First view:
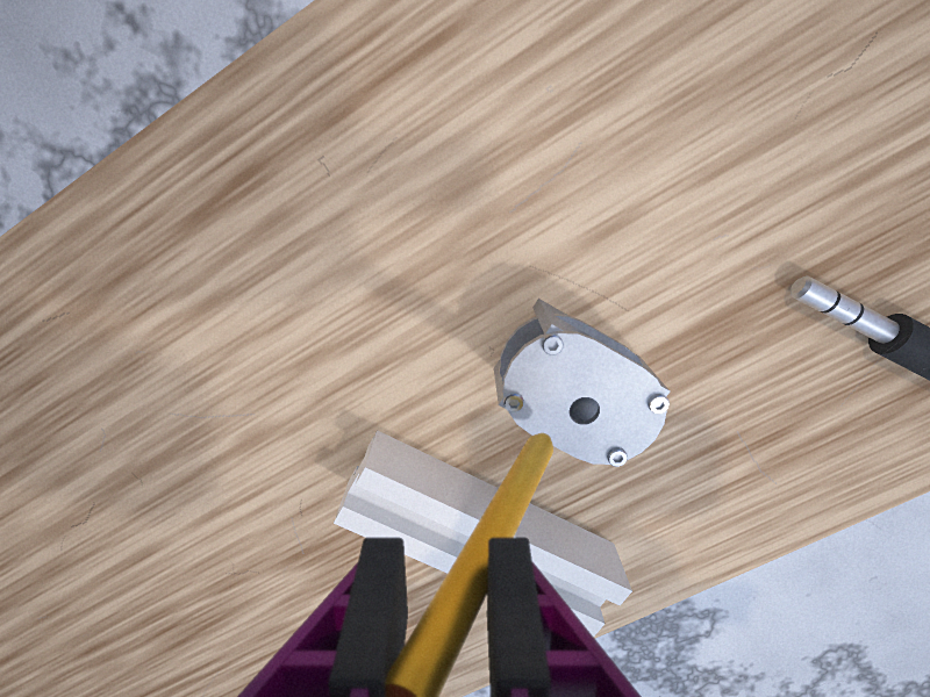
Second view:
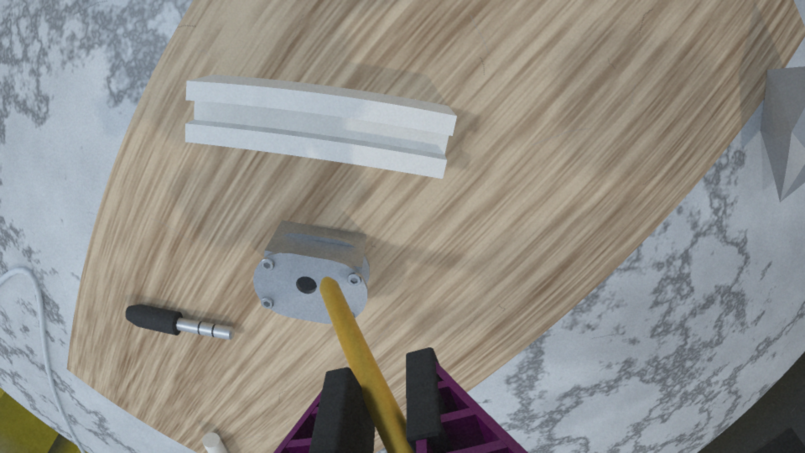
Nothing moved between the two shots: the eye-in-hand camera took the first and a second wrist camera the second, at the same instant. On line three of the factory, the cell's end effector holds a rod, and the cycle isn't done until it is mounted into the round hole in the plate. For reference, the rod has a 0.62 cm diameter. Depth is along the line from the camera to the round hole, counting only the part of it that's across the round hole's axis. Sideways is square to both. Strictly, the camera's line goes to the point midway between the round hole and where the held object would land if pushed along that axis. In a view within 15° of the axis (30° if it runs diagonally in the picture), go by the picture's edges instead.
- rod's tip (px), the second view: (326, 281)
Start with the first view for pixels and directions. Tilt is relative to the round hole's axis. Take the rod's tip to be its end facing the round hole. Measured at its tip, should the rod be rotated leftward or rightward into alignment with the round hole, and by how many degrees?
Leftward, 17°
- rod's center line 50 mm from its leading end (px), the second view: (377, 396)
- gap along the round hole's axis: 7.7 mm
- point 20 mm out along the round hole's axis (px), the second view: (294, 323)
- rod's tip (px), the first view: (543, 440)
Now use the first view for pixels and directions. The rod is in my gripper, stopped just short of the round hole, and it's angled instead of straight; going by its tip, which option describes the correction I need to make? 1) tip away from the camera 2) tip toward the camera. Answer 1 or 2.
2
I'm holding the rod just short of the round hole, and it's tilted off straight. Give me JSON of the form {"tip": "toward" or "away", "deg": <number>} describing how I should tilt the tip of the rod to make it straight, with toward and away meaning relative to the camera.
{"tip": "toward", "deg": 12}
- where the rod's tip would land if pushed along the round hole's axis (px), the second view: (330, 268)
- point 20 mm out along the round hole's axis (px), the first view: (605, 455)
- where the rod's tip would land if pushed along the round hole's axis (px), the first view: (538, 424)
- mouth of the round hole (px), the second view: (306, 285)
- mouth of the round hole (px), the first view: (584, 411)
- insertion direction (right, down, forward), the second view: [-0.02, -0.44, 0.90]
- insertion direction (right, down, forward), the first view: [0.00, -0.34, 0.94]
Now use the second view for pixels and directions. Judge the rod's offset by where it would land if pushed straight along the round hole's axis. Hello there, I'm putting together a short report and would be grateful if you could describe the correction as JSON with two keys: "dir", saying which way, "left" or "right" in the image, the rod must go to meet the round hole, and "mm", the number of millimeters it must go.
{"dir": "left", "mm": 6.1}
